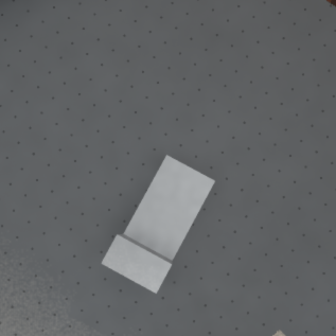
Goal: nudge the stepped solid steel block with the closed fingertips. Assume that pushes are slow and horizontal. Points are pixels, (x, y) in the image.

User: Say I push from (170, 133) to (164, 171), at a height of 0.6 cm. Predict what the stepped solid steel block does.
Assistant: It slides along with almost no turn.
